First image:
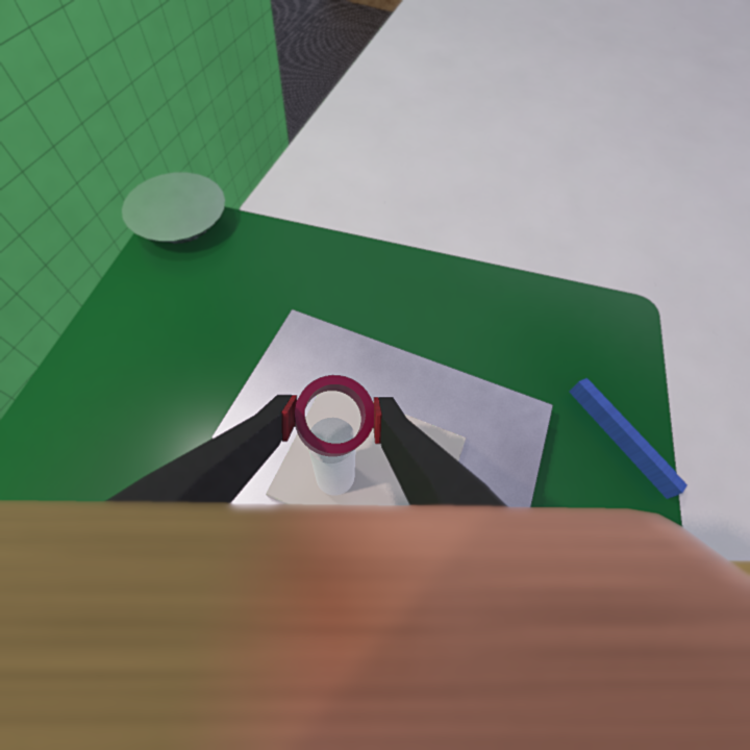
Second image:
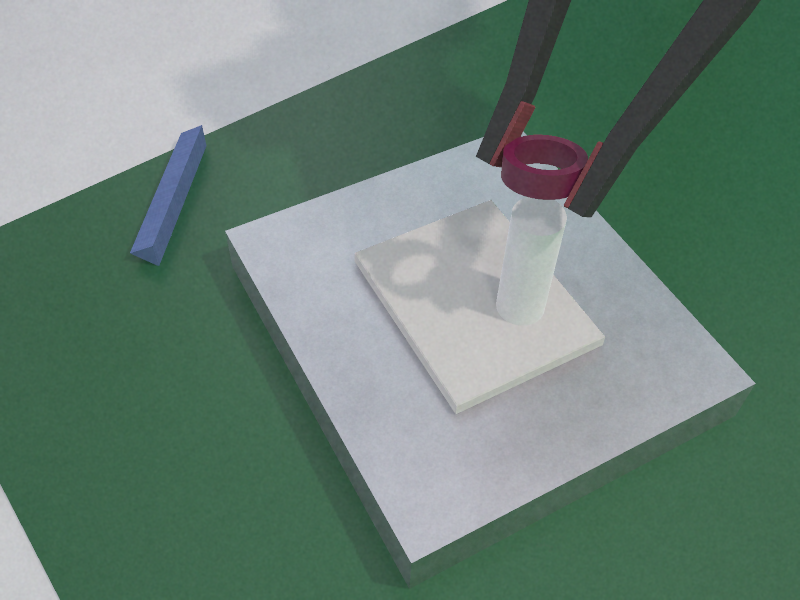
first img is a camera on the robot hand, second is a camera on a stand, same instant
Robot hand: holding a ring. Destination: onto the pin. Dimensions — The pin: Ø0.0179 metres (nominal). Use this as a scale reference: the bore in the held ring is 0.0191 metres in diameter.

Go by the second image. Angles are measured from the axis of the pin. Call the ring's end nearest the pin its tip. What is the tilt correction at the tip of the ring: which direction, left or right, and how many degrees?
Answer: Left, 3°

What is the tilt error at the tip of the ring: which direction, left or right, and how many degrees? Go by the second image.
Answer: Right, 3°

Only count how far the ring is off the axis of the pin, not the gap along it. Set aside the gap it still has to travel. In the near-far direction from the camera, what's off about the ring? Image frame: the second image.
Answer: It's too near the camera.

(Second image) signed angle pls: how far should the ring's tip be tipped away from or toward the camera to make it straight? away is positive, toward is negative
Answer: +14°

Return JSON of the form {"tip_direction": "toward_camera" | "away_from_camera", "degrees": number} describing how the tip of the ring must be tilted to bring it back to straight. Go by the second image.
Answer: {"tip_direction": "away_from_camera", "degrees": 14}

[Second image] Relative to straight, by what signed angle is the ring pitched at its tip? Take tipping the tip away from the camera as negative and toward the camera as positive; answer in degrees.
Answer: +14°

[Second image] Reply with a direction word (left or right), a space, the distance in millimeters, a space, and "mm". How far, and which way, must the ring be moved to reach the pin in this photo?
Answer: right 1 mm
